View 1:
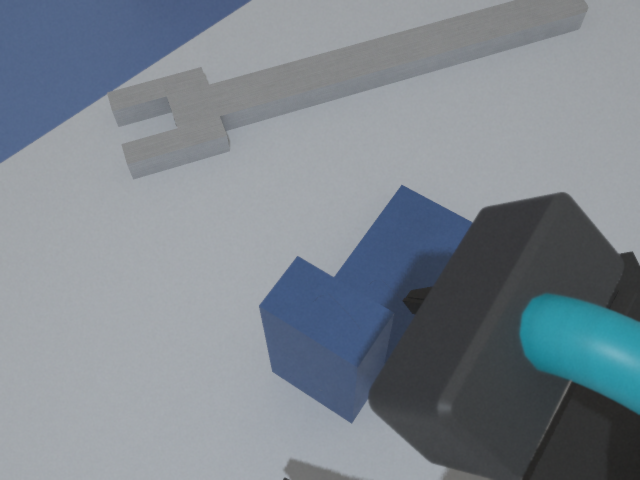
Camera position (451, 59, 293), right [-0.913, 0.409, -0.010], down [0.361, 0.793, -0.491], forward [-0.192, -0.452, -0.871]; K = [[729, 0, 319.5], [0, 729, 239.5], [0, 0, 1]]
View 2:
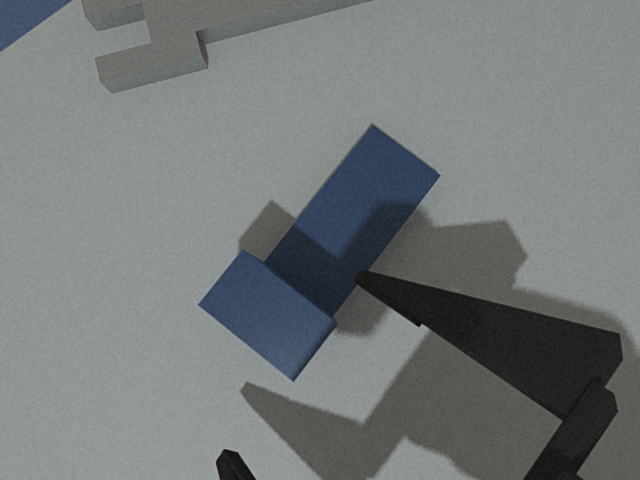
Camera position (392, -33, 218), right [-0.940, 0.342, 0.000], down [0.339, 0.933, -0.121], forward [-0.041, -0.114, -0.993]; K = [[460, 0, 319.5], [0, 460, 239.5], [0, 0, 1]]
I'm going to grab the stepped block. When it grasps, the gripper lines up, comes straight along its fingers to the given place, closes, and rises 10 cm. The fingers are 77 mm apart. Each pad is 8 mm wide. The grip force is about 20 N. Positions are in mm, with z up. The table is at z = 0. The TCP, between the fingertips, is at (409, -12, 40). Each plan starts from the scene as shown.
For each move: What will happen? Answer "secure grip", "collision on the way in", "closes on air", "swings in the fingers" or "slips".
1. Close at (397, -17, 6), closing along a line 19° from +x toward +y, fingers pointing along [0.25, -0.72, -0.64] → slips
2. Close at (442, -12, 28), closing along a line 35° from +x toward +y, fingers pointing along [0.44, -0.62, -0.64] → collision on the way in
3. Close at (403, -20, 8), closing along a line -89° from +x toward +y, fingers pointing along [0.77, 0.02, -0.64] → collision on the way in
